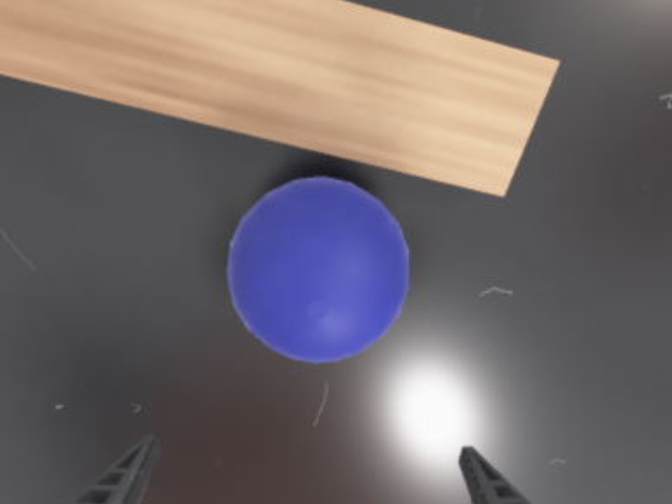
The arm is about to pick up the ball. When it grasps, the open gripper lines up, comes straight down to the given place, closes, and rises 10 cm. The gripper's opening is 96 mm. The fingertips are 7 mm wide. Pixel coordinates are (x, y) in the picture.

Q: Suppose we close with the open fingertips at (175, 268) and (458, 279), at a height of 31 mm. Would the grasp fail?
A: No.
